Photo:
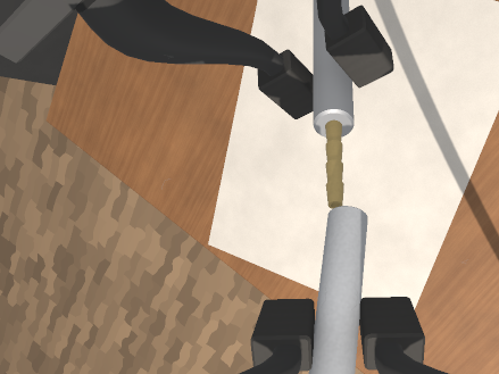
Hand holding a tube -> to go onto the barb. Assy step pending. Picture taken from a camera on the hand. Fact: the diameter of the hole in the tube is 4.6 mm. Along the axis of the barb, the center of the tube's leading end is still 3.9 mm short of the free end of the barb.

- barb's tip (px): (335, 205)
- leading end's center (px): (347, 216)
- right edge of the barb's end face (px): (342, 205)
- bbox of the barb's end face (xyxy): [328, 201, 342, 209]
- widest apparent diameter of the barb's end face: 14 px
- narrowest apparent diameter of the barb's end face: 8 px
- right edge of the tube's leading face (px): (367, 217)
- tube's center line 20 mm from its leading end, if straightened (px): (350, 302)
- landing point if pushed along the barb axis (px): (347, 200)
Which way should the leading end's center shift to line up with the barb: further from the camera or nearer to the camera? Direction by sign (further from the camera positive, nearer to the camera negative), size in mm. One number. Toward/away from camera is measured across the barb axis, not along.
+1.7
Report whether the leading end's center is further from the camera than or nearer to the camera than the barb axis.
nearer
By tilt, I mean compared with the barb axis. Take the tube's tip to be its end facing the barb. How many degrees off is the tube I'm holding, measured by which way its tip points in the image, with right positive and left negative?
7°
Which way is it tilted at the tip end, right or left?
right
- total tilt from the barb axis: 7°
